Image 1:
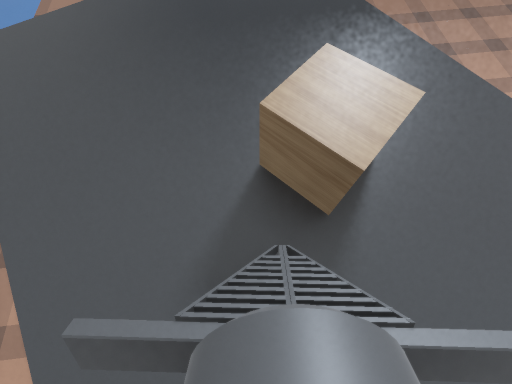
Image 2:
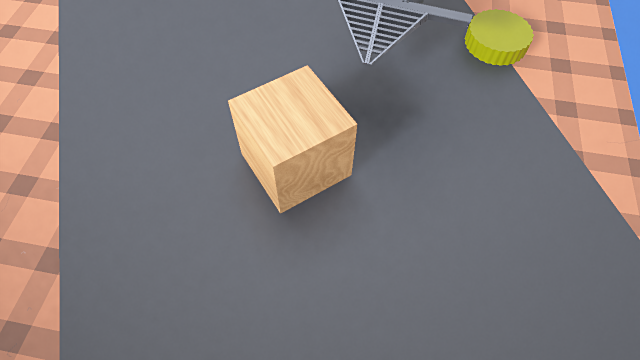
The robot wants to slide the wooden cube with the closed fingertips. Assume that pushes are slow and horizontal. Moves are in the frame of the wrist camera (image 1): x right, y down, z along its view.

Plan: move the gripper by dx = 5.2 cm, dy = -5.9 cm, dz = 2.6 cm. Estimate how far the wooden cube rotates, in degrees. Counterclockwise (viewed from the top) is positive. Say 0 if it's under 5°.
32

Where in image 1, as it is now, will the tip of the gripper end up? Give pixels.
(366, 136)

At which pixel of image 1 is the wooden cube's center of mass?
(327, 134)

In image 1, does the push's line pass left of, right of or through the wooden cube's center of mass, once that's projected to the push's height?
Right of it
